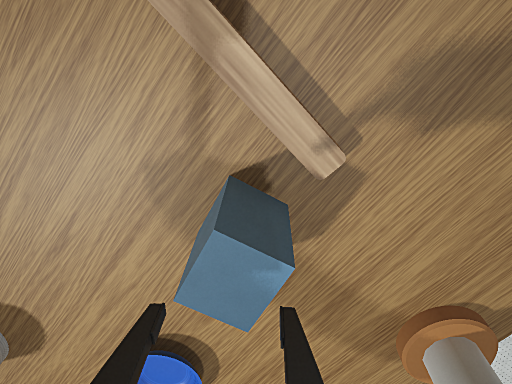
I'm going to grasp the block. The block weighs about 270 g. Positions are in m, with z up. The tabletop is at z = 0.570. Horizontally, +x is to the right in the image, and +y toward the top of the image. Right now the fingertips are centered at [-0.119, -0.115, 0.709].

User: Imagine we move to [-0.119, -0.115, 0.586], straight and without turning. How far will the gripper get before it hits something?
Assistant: About 0.115 m

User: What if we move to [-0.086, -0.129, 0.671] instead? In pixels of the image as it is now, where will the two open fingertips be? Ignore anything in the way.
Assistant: [244, 279] and [335, 281]

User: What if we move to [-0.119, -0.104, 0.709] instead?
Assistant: [163, 289] and [280, 292]
